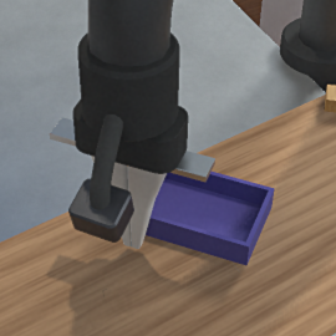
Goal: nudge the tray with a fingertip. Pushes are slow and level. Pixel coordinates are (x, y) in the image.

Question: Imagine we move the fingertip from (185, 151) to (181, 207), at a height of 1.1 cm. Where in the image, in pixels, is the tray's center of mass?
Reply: (192, 209)

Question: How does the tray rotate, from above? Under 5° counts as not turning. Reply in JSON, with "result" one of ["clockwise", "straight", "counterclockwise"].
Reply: {"result": "counterclockwise"}
